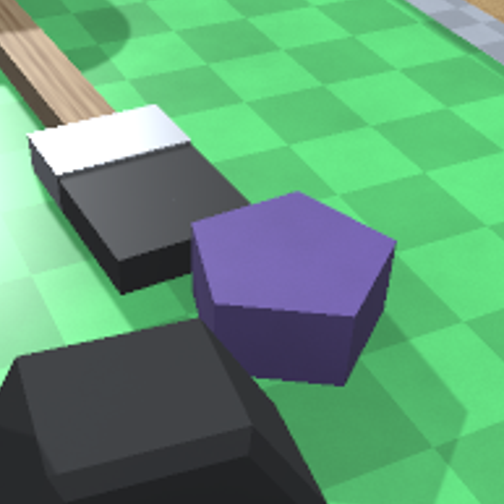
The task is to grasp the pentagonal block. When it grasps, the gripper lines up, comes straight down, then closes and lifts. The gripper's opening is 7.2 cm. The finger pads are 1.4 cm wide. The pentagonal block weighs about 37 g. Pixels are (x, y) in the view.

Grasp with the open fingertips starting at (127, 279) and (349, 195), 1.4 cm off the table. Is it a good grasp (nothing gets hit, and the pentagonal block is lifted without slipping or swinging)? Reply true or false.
true
